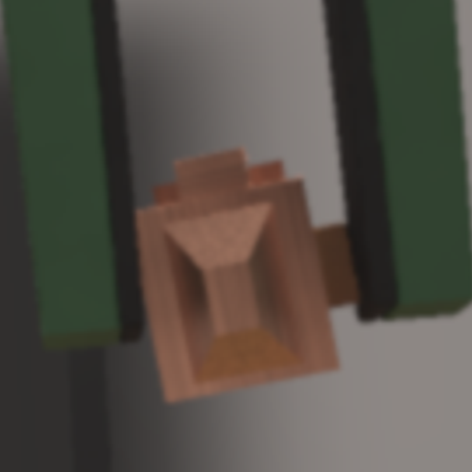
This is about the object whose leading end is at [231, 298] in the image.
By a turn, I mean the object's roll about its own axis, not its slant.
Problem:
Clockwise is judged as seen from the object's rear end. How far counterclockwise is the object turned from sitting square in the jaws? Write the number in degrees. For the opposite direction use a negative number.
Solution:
-7
